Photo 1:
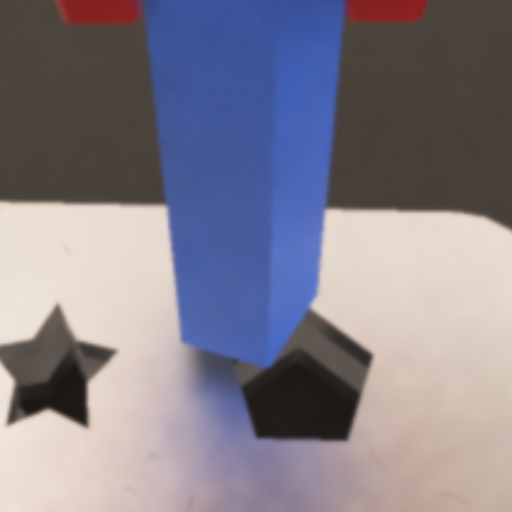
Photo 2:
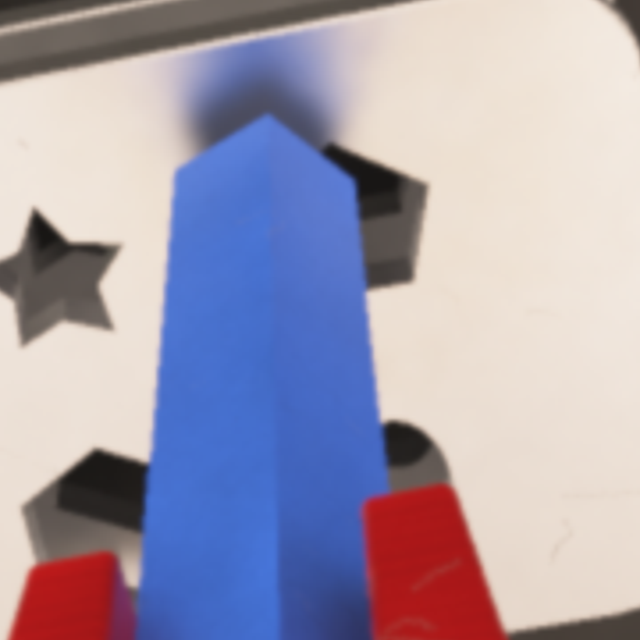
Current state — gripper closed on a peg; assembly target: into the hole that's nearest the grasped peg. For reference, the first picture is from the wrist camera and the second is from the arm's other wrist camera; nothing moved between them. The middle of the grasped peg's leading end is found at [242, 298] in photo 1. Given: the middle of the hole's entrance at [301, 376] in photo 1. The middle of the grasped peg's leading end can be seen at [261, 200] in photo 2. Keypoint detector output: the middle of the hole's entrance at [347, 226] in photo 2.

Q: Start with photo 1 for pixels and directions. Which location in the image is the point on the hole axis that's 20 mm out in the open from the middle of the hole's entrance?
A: [306, 327]
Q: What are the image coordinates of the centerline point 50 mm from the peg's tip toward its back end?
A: [239, 128]
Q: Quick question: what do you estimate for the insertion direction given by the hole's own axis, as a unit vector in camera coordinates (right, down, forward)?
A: [0.02, 0.57, 0.82]
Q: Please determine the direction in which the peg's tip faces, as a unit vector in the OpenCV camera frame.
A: [0.02, 0.58, 0.81]
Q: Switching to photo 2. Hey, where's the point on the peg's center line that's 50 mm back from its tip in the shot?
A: [264, 422]
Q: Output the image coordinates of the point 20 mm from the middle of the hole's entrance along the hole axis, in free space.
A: [356, 306]
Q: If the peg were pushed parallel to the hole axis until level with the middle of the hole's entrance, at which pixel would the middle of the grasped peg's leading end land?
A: [261, 174]
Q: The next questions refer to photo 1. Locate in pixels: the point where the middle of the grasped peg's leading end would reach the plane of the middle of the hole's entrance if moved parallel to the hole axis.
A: [242, 316]
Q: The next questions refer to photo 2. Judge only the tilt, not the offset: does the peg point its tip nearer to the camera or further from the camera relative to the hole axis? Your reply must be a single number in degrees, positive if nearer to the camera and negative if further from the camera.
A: -1.0
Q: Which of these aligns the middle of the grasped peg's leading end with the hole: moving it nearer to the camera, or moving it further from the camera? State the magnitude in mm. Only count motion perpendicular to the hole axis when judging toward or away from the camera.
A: further, 7 mm
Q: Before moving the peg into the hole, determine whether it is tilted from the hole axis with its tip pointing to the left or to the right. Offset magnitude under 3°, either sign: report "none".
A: none
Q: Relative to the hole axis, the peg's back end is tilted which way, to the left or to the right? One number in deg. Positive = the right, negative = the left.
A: -0.3
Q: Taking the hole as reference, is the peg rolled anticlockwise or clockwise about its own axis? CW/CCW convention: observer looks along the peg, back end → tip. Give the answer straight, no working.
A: clockwise
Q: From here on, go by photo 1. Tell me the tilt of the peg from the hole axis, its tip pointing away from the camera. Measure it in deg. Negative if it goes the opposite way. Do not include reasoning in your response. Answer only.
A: -1.1
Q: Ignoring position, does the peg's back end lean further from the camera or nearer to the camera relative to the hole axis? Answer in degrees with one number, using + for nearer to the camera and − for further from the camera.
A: -1.1
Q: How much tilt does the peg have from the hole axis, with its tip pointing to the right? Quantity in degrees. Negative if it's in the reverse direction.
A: 0.2
